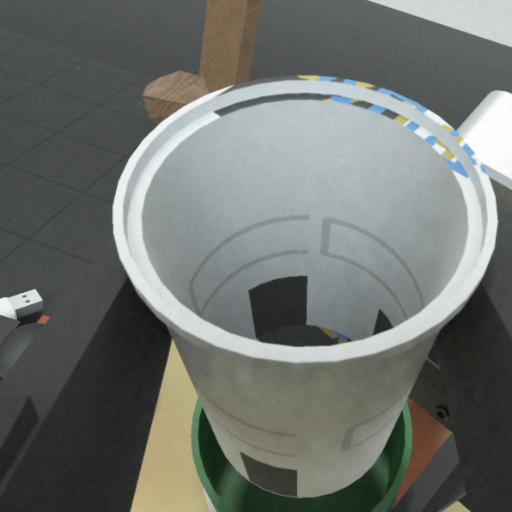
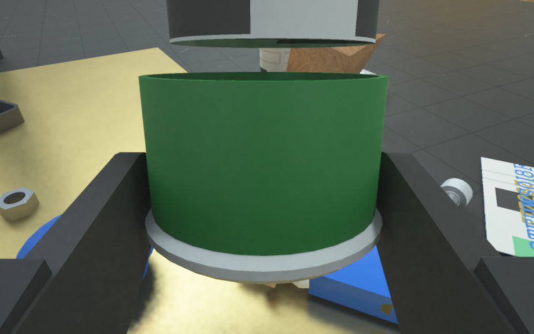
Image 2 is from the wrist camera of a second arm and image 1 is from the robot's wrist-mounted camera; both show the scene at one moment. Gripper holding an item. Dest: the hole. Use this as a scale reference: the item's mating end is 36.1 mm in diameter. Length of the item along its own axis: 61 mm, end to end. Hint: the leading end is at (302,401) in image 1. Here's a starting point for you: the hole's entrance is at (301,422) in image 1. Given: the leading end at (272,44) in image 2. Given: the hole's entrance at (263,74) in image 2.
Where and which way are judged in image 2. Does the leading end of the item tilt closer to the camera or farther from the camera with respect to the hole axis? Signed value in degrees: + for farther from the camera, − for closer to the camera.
0.0

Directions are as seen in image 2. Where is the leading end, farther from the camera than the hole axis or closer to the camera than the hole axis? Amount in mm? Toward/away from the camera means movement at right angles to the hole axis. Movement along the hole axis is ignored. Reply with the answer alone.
2 mm closer

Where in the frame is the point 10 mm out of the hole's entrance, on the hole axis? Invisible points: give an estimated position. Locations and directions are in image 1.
(302,404)

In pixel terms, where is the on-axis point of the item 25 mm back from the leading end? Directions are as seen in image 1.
(303,343)

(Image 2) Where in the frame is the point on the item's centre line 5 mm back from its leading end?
(272,14)

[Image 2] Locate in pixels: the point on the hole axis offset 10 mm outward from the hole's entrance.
(263,18)

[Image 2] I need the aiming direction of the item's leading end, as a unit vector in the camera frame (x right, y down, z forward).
[0.00, 0.96, 0.29]

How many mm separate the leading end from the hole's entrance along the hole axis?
5 mm

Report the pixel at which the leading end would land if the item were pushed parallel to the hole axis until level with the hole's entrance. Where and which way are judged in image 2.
(272,75)

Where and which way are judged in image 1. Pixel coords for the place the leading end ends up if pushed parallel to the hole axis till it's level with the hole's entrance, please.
(302,411)
